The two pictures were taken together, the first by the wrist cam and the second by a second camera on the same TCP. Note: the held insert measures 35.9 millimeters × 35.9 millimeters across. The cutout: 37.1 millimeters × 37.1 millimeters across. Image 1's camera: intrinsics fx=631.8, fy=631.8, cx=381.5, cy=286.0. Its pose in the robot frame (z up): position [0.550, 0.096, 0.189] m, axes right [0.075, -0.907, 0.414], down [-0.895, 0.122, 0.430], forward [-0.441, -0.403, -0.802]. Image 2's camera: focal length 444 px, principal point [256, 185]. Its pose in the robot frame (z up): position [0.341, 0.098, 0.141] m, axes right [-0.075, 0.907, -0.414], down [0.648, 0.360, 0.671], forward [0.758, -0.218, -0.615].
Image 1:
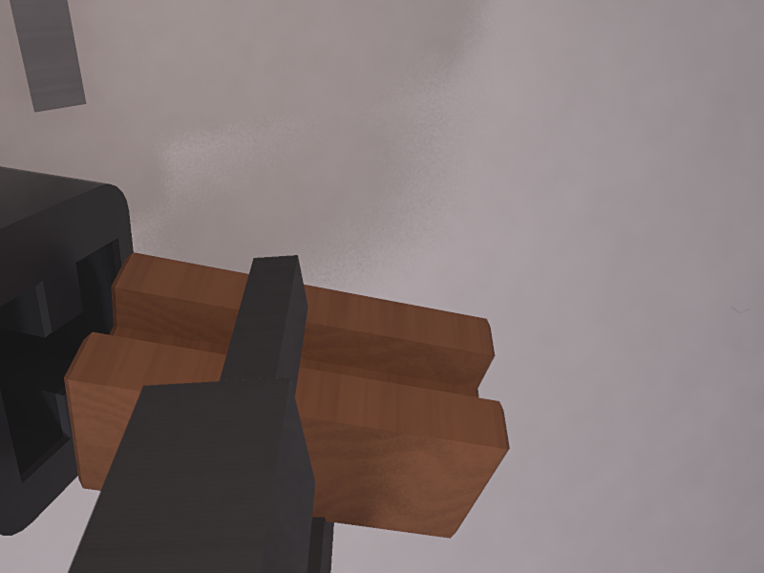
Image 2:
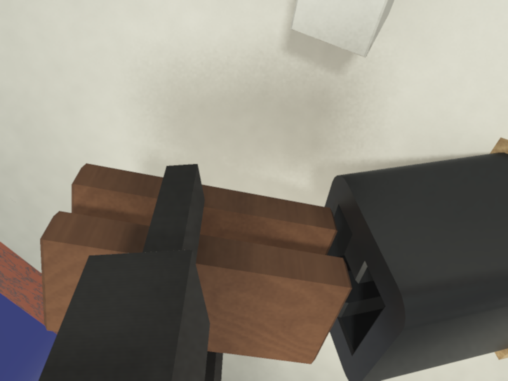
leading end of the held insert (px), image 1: [102, 367]
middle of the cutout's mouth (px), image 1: [73, 353]
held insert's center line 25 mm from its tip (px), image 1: [220, 386]
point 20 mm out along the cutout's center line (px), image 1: [156, 371]
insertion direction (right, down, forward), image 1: [-0.97, -0.17, 0.18]
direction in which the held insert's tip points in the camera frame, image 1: [-0.97, -0.19, -0.14]
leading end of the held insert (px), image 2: [324, 284]
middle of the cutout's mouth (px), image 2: [344, 278]
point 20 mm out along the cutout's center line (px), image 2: [287, 289]
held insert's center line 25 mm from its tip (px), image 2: [250, 272]
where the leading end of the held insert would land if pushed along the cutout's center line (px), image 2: [346, 279]
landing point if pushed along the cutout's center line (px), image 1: [70, 360]
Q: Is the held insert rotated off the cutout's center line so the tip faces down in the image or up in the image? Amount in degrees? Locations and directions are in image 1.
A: 3° down
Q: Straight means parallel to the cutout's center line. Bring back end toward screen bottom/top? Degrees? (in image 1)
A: Toward screen bottom, 3°
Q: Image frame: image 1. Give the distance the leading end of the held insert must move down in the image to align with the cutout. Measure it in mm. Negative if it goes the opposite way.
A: -1.7
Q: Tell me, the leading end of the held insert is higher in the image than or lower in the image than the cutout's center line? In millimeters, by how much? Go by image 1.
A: 1.7 mm lower
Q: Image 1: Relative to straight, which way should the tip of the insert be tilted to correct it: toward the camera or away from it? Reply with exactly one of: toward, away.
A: away
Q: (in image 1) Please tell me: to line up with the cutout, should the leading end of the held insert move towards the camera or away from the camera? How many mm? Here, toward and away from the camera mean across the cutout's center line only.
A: 0.1 mm away
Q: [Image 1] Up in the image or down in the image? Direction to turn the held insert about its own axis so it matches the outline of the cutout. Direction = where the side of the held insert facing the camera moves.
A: up
